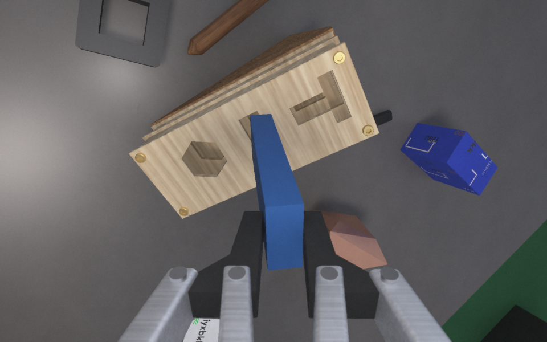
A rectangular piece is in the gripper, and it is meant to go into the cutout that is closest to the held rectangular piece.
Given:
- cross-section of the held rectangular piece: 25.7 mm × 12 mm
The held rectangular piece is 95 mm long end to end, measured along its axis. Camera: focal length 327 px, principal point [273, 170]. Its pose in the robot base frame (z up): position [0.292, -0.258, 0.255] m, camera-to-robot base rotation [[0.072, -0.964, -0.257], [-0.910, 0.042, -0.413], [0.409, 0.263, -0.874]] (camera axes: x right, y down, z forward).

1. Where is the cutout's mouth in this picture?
[258, 134]
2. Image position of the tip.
[261, 135]
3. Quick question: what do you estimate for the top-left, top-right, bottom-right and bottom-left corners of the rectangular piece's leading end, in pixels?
[249, 115], [271, 113], [272, 155], [252, 156]
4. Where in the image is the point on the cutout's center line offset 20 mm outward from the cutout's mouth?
[256, 149]
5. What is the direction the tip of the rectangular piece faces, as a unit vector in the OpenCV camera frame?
[-0.11, -0.45, 0.89]
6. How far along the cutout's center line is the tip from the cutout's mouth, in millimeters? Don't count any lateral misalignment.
3 mm
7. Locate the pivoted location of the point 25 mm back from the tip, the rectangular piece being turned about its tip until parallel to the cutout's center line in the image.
[259, 155]
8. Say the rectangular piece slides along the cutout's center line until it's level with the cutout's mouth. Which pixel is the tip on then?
[261, 134]
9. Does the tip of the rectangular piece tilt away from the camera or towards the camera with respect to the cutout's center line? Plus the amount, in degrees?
4.1° away
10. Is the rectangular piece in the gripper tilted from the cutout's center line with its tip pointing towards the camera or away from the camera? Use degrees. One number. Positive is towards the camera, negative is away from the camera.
-4.1
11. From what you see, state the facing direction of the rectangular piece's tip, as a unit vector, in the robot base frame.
[0.20, -0.28, -0.94]
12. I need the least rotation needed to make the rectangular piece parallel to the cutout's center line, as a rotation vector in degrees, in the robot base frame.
[-6, -4, 0]
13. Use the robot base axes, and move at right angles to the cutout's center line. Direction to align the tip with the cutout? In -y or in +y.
+y
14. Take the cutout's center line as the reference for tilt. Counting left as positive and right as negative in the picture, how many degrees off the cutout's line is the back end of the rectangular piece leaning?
-6.3°
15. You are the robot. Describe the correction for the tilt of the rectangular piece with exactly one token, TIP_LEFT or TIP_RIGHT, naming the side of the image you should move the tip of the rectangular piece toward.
TIP_RIGHT
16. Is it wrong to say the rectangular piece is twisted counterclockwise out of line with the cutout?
Yes
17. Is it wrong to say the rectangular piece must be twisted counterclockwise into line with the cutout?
No
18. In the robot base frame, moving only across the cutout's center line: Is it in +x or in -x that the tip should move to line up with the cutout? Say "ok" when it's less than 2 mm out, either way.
ok
